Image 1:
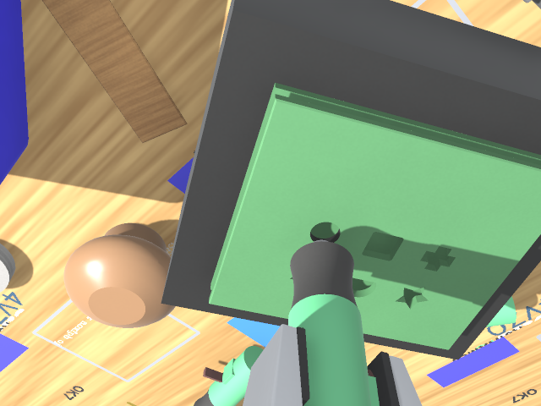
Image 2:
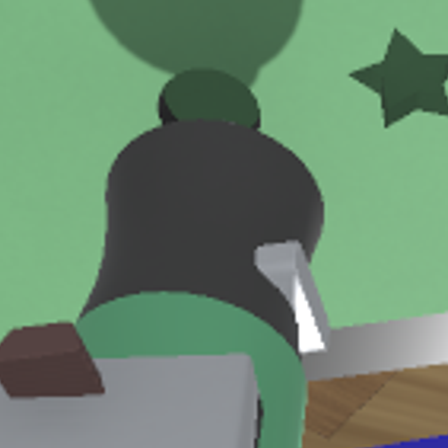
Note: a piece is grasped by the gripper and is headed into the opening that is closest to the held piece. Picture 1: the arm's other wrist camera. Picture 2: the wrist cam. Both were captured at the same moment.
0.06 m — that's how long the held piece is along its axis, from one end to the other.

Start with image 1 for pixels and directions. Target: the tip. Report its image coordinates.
(321, 249)
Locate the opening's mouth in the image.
(325, 233)
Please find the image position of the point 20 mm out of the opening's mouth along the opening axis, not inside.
(332, 288)
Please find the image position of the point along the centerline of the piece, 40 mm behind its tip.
(327, 381)
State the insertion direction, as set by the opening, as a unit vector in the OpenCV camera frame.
[0.00, -0.61, 0.79]
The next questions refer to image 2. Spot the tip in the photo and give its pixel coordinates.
(225, 156)
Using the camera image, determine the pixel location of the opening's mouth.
(209, 113)
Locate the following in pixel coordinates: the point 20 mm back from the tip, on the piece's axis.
(191, 341)
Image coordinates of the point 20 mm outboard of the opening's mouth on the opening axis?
(170, 277)
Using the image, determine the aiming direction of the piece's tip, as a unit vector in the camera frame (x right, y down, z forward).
[0.00, -0.74, 0.67]
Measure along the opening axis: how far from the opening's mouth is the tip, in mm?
5 mm
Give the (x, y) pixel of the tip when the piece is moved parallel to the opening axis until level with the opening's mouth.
(233, 119)
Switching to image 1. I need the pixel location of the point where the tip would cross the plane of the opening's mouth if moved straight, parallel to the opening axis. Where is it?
(319, 237)
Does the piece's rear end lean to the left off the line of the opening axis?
yes
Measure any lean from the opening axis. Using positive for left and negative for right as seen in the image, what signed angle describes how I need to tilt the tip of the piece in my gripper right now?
2°
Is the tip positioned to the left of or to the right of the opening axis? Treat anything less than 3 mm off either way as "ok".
ok
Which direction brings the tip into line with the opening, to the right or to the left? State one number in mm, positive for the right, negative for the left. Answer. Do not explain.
2
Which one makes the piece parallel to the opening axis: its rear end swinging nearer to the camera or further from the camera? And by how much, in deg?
further, 1°
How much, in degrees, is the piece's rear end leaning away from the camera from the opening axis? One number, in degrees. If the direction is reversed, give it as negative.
-1
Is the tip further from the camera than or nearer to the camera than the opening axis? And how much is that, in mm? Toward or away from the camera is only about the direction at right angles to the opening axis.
further, 1 mm
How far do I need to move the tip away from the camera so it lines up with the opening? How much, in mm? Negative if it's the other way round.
-1
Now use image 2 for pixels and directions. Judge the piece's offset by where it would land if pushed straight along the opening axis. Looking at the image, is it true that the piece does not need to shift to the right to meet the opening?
Yes
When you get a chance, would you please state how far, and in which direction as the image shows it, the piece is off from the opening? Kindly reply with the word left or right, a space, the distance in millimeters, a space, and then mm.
right 2 mm
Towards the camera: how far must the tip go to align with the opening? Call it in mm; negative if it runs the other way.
0
